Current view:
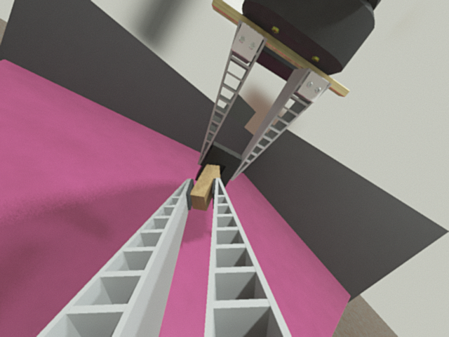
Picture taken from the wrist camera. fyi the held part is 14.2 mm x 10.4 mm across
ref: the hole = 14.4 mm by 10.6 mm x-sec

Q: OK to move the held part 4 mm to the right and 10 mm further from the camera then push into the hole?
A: Not yet. Swing the held part's tail end 15° to the right and 16° nearer to the camera, pivoting on its tip. Turn it 29° clockwise, as seen from its tail end. Then make that move, and push it straight in.
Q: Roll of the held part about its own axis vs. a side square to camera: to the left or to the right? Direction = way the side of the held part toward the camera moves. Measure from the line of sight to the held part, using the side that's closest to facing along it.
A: left
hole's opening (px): [218, 169]
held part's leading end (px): [213, 172]
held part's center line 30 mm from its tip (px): [200, 197]
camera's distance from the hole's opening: 17.5 cm
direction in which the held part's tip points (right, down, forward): [0.25, -0.58, 0.77]
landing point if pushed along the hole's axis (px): [214, 160]
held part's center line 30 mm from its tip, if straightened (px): [212, 189]
